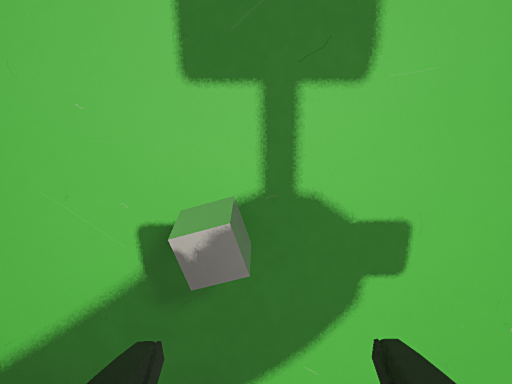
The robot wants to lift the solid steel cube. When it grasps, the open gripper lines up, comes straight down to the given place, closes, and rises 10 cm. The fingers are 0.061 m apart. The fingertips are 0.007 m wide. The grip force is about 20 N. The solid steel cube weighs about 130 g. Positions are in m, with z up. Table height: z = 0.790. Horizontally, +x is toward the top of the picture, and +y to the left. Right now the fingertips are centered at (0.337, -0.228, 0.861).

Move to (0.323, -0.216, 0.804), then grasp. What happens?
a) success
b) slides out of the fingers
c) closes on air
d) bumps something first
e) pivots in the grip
b

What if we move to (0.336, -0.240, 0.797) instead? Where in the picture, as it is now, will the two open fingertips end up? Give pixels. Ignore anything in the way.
(224, 239) and (361, 236)

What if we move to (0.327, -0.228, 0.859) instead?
(167, 369) and (366, 368)

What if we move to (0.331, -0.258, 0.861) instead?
(263, 363) and (470, 361)
